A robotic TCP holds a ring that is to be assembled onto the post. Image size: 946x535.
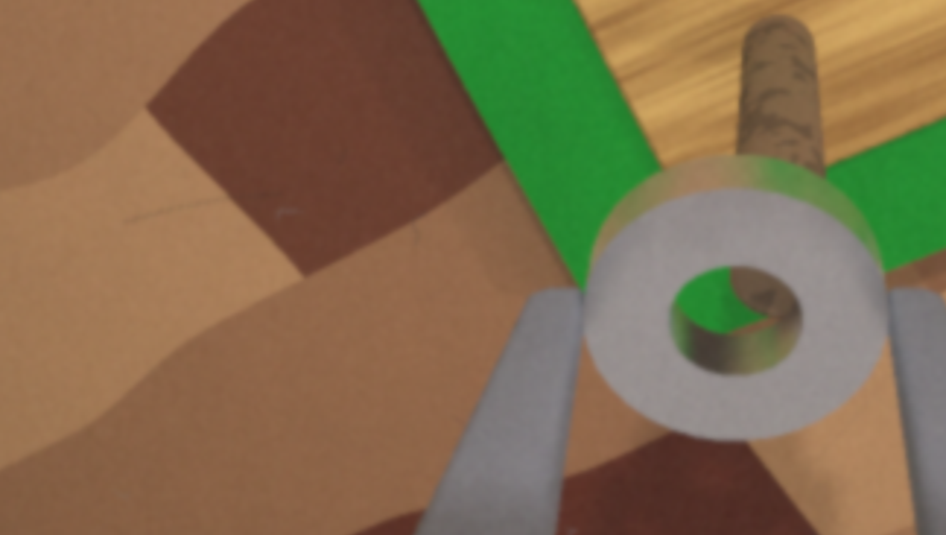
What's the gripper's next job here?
Move the ring 4.1 mm to the right. Then push it straight on.

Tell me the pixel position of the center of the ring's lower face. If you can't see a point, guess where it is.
(735, 282)

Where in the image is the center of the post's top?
(781, 278)

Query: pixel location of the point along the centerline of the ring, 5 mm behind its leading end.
(735, 312)

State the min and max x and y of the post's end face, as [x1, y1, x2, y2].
[737, 240, 825, 315]

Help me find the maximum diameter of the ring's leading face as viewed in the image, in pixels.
291 px

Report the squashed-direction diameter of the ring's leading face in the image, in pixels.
243 px

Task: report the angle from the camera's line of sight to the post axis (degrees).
31 degrees

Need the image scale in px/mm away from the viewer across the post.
9.4

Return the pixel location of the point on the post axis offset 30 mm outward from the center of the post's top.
(783, 488)

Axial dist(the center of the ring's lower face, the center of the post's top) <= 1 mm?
yes

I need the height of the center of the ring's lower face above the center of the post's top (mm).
0.6 mm

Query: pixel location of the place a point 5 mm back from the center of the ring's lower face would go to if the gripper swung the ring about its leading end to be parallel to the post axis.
(734, 311)

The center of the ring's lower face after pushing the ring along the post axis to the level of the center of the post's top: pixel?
(735, 278)
